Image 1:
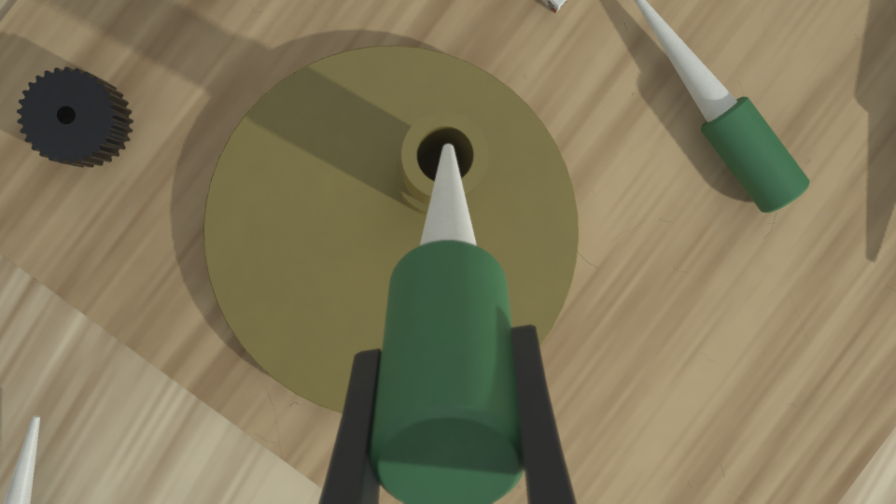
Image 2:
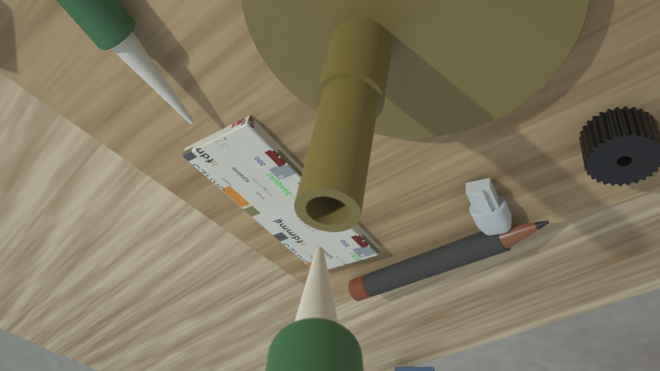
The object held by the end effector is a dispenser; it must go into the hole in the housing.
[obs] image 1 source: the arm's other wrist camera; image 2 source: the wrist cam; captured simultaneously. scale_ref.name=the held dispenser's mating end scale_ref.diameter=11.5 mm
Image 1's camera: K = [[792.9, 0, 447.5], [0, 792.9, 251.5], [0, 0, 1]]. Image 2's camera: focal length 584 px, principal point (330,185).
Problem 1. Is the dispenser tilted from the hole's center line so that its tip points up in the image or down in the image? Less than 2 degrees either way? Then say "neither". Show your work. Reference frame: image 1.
Tip at (448,148)
50 mm back along its center line: (448,288)
If it were straight, that would be at (466,112)
The difference has a component of 174.4 px down in the image
At about 6.7 px/mm, that's 174.4 / 6.7 = 26.0 mm
Its back end leans asin(26.0 / 50) = 31° that way, so its tip points up in the image
Answer: up

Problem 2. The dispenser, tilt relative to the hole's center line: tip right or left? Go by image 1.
right
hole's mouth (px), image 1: (445,154)
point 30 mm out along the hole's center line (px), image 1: (452,139)
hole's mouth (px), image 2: (327,211)
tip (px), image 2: (319,251)
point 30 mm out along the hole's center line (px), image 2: (309,300)
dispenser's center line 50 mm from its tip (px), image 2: (315,358)
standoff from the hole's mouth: 14.4 mm
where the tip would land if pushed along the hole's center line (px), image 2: (327,210)
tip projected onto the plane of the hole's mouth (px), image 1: (444,155)

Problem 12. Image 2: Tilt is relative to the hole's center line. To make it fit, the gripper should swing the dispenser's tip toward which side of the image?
Right

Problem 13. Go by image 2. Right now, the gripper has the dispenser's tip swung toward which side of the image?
Left
